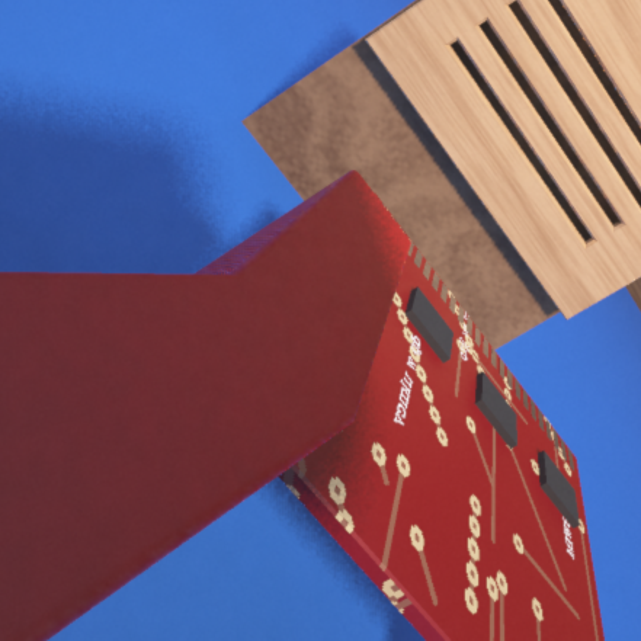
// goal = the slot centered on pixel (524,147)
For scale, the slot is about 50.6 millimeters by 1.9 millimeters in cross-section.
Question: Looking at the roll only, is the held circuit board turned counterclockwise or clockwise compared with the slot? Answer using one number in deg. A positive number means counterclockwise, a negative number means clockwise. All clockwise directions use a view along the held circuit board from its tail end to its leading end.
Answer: 0
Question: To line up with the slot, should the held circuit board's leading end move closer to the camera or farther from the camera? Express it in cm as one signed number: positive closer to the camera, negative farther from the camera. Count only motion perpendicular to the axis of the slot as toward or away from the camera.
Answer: +1.47
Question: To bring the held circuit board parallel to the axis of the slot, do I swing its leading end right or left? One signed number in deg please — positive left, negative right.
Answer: 0
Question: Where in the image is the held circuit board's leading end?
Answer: (476,334)
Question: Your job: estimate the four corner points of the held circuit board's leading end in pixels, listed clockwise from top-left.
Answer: (368,201), (378,195), (574,454), (565,459)
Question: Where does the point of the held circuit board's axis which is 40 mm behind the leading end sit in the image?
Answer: (458,636)
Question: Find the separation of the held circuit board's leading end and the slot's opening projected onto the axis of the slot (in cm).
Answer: 4.23 cm
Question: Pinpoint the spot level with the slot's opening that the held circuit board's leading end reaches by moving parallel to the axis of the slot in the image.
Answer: (484,215)
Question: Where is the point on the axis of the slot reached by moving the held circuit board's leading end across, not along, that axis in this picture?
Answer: (536,237)
